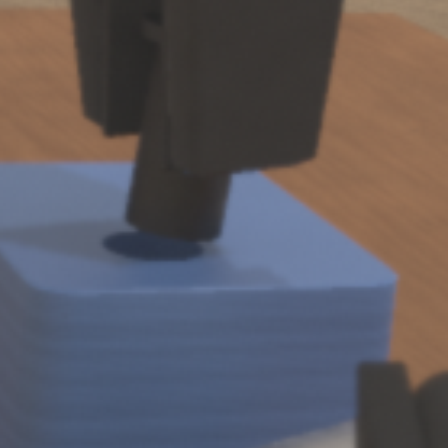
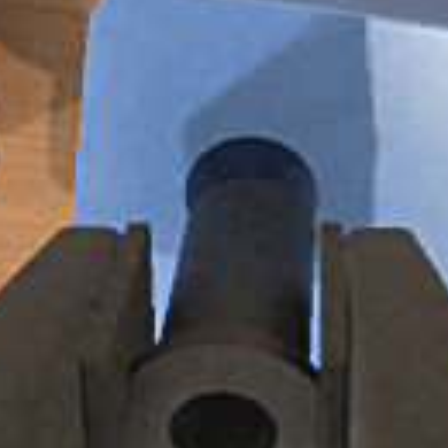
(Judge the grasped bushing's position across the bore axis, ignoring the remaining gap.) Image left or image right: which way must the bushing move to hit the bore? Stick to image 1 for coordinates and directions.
Image left
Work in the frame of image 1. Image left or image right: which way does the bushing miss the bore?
Image right
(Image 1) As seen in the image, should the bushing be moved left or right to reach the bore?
Left
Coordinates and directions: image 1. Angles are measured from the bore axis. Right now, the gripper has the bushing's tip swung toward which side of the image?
Left
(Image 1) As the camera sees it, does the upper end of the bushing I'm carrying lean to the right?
Yes
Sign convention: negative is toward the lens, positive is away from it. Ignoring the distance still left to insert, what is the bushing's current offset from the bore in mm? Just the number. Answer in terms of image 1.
1.3
